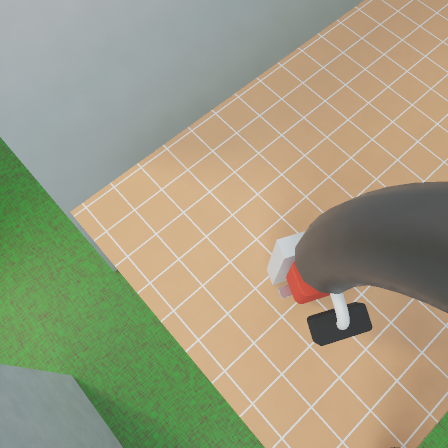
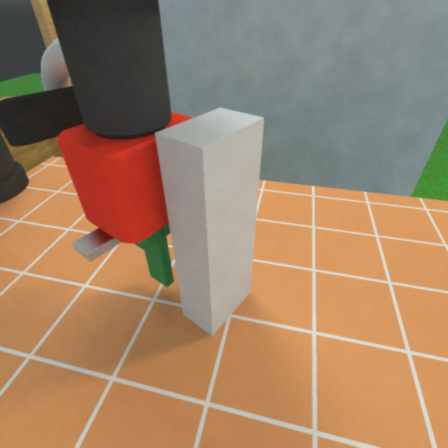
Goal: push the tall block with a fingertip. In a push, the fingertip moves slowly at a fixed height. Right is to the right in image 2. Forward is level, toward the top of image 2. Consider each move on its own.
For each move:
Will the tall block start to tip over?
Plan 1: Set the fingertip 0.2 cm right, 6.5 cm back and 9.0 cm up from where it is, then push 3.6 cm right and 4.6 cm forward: Yes
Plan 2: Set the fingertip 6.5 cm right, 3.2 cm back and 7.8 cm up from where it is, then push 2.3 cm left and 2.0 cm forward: Yes
